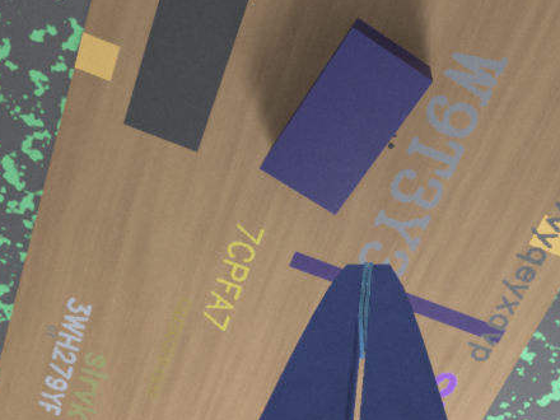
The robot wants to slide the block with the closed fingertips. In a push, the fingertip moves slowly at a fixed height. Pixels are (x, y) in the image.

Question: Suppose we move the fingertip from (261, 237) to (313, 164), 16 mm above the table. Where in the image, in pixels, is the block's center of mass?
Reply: (346, 116)

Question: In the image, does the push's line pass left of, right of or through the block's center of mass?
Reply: Through it

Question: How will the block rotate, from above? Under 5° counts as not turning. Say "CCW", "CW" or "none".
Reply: none
